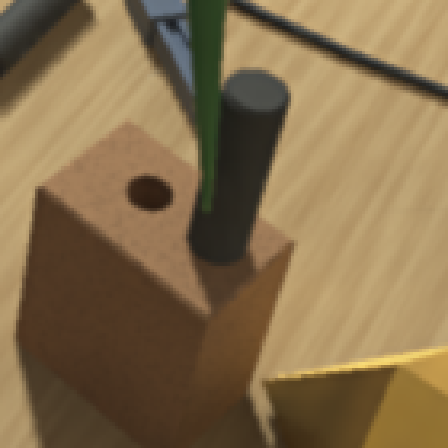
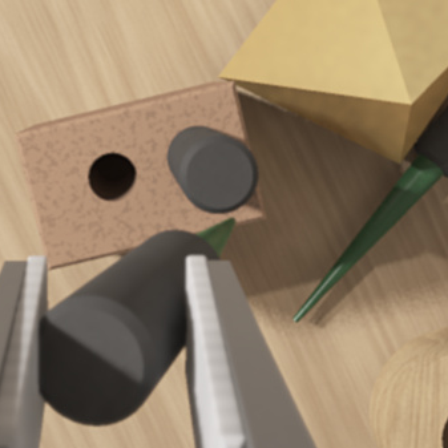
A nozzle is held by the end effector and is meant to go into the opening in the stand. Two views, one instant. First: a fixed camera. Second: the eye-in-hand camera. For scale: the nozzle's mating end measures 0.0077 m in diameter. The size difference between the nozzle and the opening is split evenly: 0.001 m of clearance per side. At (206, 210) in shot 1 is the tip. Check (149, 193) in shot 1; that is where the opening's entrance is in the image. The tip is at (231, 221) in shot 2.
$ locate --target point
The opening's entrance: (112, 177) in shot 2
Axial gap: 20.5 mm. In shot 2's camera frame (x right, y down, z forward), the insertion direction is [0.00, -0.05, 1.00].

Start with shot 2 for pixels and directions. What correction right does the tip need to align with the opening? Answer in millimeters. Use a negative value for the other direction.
-21.0
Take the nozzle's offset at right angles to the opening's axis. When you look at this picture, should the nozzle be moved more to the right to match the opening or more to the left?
left
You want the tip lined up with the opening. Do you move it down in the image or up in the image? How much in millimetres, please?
6.0 mm up
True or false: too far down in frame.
True
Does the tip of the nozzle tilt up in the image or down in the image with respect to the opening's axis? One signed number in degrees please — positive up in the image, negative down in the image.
+1
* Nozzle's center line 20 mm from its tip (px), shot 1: (206, 119)
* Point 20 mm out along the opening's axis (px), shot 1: (164, 124)
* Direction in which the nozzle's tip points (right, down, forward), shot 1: [0.04, 0.84, 0.54]
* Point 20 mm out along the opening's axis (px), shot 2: (112, 187)
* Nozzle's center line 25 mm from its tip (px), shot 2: (208, 244)
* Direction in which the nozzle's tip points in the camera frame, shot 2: [0.25, -0.07, 0.97]
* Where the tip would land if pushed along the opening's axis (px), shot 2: (220, 207)
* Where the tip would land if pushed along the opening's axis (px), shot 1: (188, 280)
